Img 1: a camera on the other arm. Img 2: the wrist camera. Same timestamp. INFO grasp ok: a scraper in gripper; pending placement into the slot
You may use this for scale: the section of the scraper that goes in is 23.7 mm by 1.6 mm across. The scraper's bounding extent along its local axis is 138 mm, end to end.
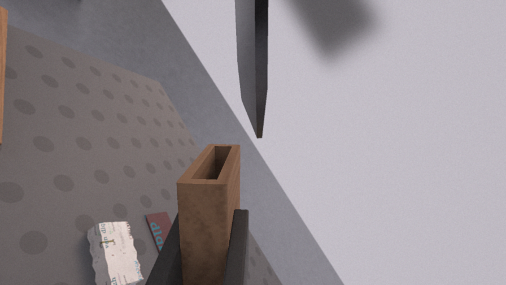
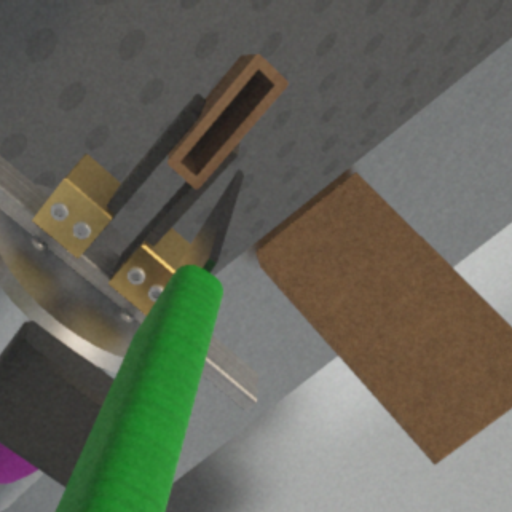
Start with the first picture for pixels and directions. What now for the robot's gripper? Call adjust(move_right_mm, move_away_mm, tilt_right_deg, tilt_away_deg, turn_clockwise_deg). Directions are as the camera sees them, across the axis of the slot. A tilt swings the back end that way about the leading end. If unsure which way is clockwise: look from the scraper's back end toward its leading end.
adjust(-7.5, 15.4, 3, 13, 11)
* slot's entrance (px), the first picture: (215,159)
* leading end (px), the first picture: (249,115)
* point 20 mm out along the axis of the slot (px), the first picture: (214,79)
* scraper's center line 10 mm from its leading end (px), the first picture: (248,60)
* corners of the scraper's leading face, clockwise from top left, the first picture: (241,99), (245,99), (262,137), (256,138)
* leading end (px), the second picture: (216,206)
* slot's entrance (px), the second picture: (226,124)
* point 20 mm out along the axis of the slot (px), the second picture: (232,132)
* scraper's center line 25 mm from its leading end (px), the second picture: (201,247)
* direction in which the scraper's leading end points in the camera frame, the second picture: [0.22, -0.56, 0.80]
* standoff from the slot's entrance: 13.5 mm
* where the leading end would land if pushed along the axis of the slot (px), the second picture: (214,196)
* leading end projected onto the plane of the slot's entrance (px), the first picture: (249,181)

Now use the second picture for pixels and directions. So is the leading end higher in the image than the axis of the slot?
no

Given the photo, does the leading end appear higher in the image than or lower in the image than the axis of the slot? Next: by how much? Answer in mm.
17.1 mm lower

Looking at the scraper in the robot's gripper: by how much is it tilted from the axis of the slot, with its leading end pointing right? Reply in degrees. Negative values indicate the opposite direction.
10

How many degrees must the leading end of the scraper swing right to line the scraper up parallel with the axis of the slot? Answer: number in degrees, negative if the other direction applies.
-10
